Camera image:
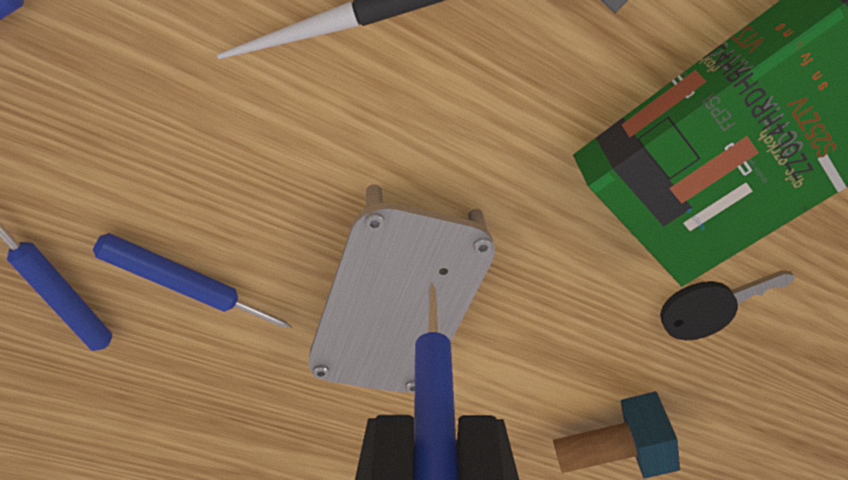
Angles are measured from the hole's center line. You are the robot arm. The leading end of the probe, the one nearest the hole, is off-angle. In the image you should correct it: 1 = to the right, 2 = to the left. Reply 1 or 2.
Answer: 2

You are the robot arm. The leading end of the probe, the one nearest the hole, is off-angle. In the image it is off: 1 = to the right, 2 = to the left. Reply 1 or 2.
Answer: 1

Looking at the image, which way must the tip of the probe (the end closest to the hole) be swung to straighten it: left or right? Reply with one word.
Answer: left

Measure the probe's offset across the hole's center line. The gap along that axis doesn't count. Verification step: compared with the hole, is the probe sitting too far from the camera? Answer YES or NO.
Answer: NO

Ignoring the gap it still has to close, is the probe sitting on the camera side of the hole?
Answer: Yes

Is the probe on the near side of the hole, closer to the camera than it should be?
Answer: Yes

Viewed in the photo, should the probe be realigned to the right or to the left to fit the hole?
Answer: Right

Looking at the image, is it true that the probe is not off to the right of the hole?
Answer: Yes

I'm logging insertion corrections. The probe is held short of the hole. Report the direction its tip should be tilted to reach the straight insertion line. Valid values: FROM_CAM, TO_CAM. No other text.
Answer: TO_CAM
